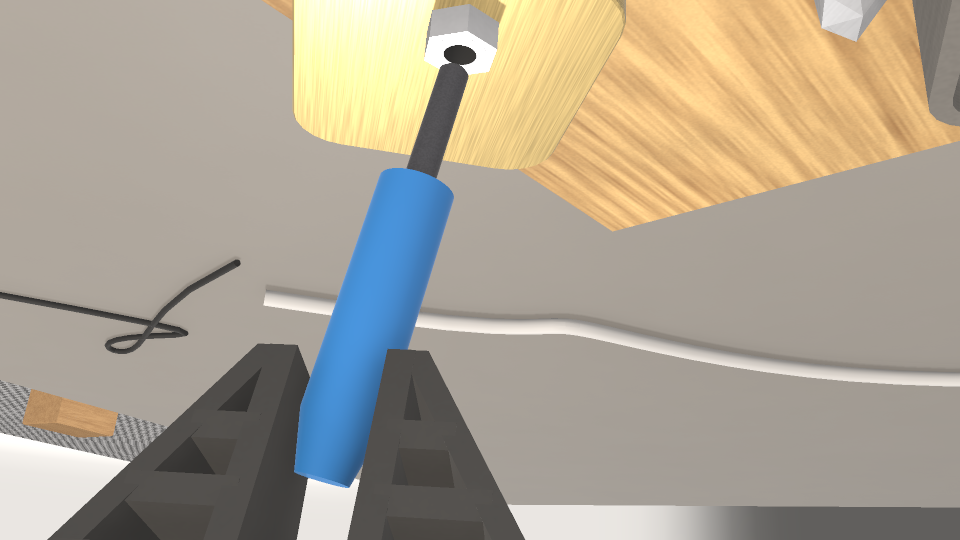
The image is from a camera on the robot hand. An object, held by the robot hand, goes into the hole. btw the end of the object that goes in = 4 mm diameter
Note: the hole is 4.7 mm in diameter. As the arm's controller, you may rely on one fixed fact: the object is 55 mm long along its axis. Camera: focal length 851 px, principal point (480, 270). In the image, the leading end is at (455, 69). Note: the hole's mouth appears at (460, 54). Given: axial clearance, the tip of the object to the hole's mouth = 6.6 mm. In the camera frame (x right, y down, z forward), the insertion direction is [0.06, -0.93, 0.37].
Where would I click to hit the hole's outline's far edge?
(459, 64)

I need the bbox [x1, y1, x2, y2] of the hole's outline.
[443, 44, 476, 64]

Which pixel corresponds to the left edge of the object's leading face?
(445, 66)

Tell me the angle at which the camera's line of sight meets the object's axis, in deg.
58 degrees

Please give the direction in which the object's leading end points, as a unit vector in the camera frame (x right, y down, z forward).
[0.26, -0.90, 0.34]

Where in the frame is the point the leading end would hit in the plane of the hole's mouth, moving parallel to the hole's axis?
(459, 28)

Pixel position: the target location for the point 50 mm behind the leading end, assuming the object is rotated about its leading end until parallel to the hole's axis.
(421, 450)

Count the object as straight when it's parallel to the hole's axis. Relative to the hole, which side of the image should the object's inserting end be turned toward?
Left

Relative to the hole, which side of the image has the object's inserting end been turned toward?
Right

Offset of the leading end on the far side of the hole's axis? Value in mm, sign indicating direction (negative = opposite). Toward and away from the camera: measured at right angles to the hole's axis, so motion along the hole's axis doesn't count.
-5.9

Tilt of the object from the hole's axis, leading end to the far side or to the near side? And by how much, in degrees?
near side, 2 degrees

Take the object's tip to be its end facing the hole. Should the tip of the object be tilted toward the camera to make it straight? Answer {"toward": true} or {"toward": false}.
{"toward": false}

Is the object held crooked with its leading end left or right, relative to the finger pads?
right

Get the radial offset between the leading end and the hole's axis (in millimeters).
5.9 mm
